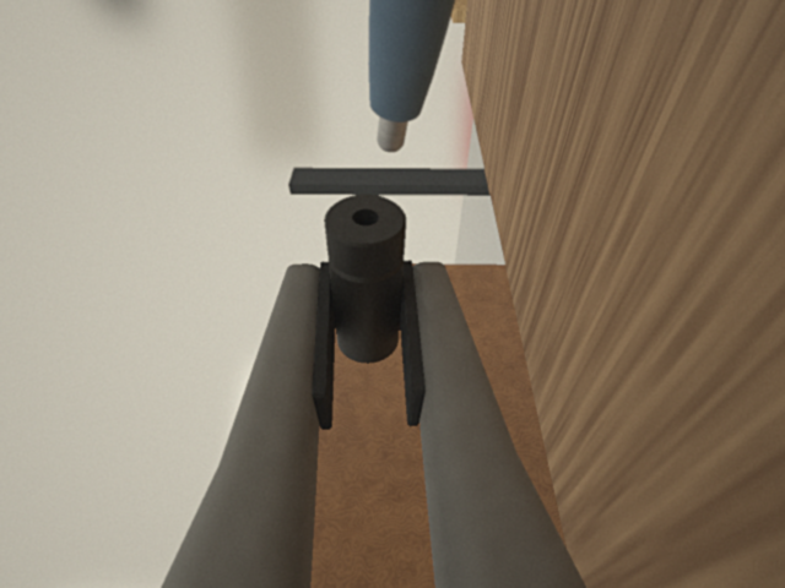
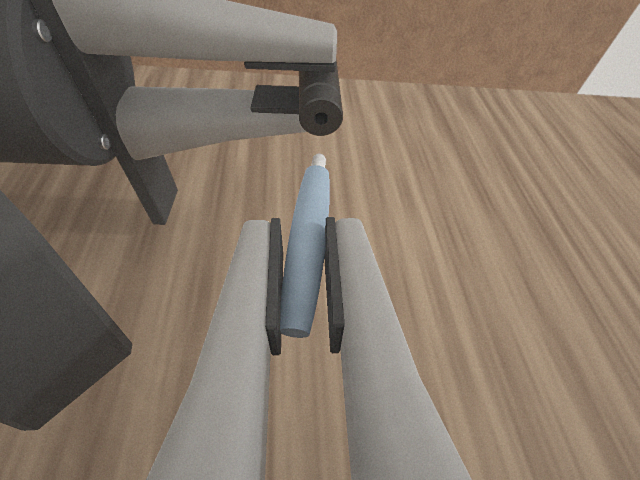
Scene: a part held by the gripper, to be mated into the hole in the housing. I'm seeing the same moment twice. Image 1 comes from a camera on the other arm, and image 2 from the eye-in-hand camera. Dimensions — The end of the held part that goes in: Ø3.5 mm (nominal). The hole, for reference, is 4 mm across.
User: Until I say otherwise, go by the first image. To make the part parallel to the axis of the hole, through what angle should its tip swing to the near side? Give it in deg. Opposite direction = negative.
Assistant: 8
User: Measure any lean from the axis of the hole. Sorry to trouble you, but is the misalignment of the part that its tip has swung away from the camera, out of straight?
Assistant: Yes
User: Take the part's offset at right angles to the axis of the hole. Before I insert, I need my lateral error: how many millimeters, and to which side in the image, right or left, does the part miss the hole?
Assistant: 3.3 mm, right
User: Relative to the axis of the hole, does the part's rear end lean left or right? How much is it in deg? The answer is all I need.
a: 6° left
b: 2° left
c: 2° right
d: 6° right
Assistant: d
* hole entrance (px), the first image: (365, 217)
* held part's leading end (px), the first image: (389, 145)
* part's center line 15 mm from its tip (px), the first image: (408, 19)
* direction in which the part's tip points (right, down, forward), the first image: [-0.13, 0.55, 0.82]
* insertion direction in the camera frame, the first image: [-0.03, 0.66, 0.75]
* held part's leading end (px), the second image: (319, 157)
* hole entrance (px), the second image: (321, 118)
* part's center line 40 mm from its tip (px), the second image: (298, 301)
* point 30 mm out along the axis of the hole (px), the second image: (326, 199)
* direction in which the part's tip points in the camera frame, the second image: [0.10, -0.85, 0.51]
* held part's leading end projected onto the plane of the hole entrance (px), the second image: (317, 128)
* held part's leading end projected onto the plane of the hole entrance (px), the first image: (387, 220)
